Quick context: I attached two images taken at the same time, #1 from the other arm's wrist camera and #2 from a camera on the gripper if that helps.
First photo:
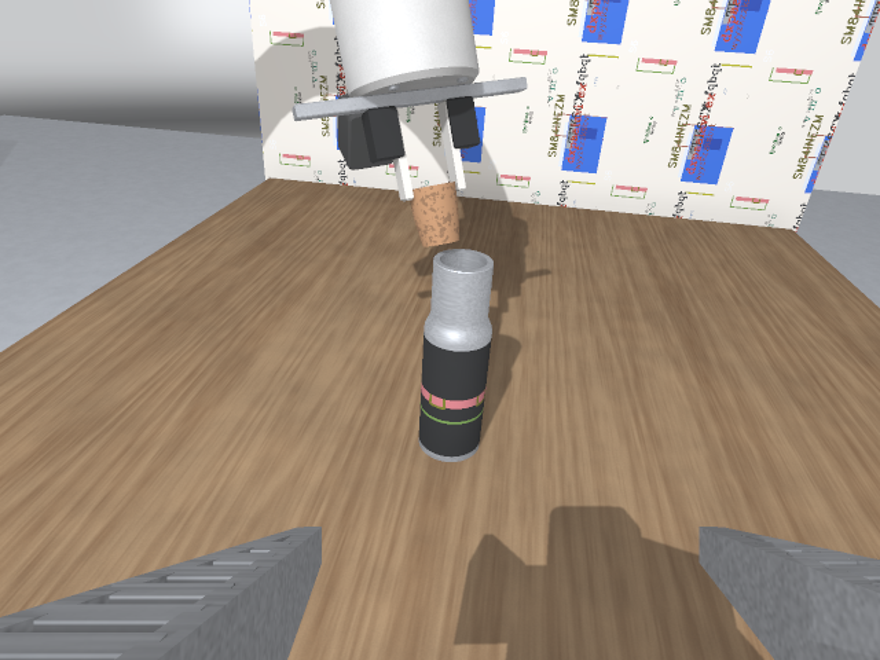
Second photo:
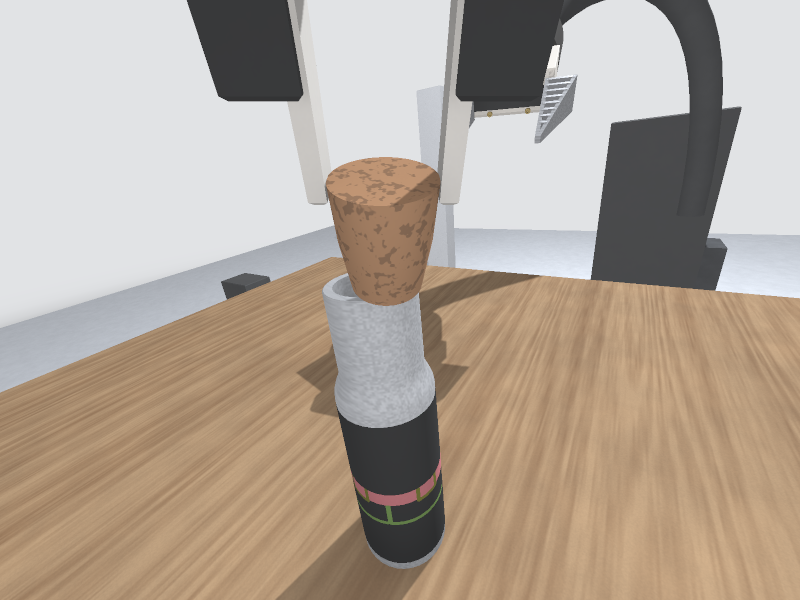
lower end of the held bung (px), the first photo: (441, 243)
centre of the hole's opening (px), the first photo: (463, 260)
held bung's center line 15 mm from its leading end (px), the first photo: (436, 213)
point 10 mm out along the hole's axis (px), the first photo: (465, 241)
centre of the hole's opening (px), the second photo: (369, 282)
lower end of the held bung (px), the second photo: (387, 281)
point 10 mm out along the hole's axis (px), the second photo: (365, 251)
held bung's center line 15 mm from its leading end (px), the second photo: (385, 234)
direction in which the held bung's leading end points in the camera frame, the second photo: [0.00, 0.73, 0.69]
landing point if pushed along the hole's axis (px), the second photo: (388, 296)
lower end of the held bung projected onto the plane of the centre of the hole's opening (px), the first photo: (440, 251)
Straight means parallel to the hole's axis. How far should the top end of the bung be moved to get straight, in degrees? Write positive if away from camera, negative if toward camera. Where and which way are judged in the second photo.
+21°
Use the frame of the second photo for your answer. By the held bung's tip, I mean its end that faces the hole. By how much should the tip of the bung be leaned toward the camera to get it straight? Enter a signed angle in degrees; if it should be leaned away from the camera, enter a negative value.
21°
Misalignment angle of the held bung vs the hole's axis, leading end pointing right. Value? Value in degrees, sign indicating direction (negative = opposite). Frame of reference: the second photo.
-3
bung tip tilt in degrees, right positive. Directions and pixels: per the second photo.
-3
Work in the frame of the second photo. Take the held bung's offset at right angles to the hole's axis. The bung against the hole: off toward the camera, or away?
toward the camera
